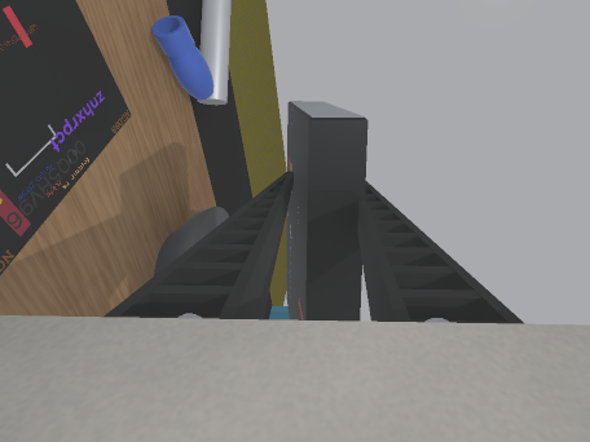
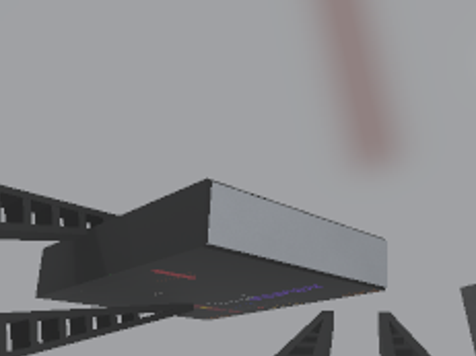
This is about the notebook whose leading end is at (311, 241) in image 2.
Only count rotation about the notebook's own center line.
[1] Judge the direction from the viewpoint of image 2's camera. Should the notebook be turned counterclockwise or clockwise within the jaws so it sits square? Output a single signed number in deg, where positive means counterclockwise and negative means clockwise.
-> 11

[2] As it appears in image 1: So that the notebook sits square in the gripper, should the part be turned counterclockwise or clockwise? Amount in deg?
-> Clockwise, 11°

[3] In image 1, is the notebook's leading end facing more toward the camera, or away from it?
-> Away

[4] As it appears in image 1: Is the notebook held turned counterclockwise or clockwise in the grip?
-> Counterclockwise
